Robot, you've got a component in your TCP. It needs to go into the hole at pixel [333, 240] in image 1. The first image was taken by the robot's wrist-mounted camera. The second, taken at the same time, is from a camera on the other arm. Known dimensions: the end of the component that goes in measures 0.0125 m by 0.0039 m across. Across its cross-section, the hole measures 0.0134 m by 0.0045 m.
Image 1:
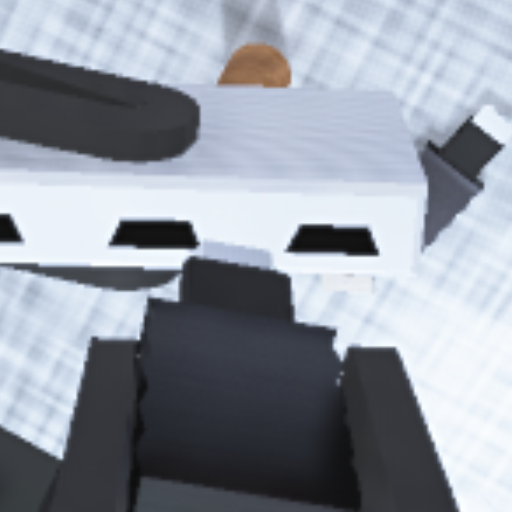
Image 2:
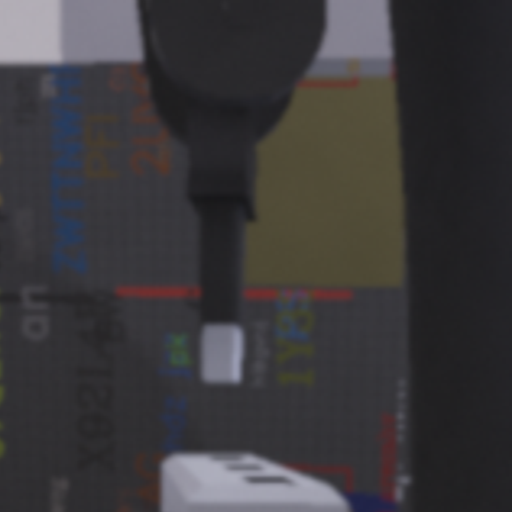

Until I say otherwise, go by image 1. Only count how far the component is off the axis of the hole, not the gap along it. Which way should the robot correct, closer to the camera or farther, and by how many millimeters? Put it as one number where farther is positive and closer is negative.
+4.1 mm
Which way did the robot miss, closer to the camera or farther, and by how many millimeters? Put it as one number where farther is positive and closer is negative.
-4.1 mm
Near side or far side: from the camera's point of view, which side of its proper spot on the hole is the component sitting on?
Near side
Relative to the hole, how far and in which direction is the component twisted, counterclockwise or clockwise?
It's twisted 9° clockwise.
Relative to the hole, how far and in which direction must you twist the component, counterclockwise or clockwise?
Twist it 9° counterclockwise.
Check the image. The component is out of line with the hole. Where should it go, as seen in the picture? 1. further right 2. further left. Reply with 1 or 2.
1
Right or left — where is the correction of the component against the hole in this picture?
Right
